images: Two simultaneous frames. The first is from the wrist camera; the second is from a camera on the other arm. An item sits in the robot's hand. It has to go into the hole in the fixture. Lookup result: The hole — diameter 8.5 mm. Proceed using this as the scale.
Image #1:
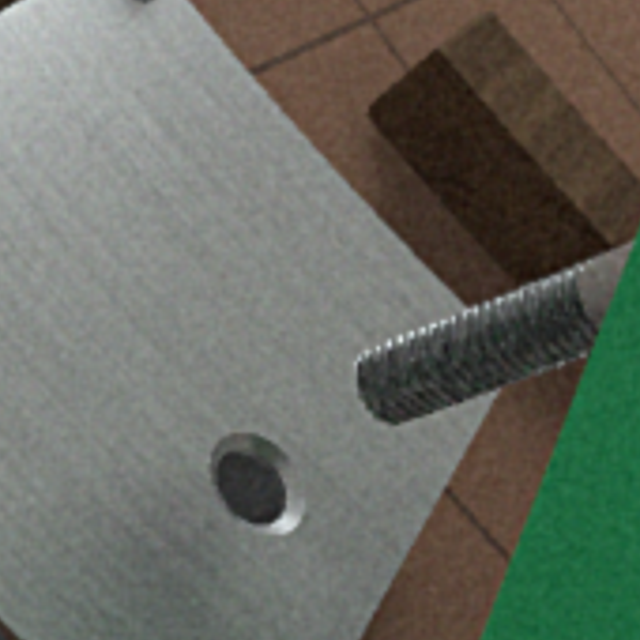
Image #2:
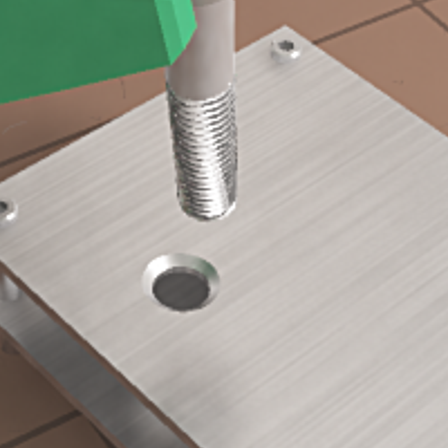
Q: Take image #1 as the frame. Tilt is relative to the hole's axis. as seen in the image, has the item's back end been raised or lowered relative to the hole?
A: it's been lowered.

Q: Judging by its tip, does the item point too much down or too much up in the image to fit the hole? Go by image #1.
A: up

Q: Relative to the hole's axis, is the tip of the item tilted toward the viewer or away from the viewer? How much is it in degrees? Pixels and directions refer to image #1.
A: toward, 10°

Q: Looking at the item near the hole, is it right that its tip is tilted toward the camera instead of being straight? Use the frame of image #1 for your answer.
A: Yes

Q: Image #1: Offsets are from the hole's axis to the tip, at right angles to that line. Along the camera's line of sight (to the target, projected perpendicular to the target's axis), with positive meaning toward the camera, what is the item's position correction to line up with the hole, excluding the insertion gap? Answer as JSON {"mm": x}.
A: {"mm": 3.7}
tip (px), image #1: [378, 389]
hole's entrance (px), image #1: [258, 483]
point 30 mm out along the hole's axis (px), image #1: [432, 369]
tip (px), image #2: [207, 197]
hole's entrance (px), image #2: [181, 282]
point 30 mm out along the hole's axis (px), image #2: [190, 119]
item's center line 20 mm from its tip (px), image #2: [201, 103]
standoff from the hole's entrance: 19.4 mm
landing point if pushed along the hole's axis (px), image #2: [200, 296]
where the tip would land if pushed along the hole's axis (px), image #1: [272, 459]

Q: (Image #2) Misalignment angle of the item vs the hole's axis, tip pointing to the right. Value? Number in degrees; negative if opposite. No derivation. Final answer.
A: +4
